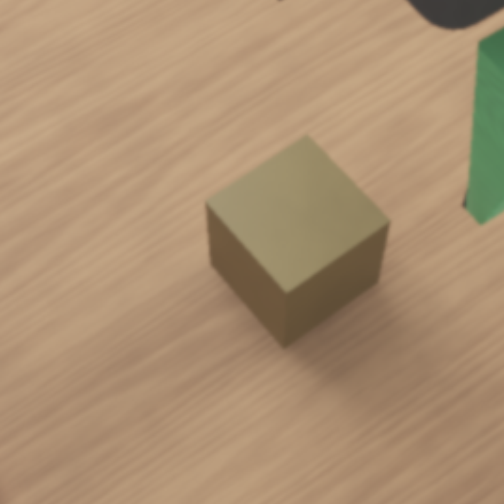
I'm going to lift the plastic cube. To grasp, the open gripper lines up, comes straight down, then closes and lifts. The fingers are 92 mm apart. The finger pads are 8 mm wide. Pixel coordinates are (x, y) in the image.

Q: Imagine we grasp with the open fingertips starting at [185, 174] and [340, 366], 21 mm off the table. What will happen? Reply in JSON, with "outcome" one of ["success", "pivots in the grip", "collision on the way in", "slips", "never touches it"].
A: {"outcome": "success"}
